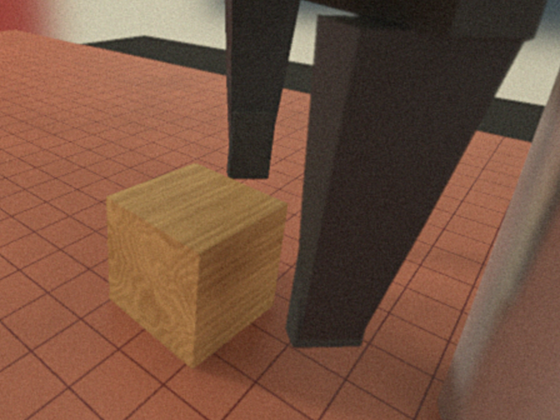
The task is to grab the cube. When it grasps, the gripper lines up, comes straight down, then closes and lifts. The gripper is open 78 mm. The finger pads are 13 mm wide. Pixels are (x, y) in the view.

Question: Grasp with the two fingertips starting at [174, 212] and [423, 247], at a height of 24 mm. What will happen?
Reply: A finger hits the cube on the way in.
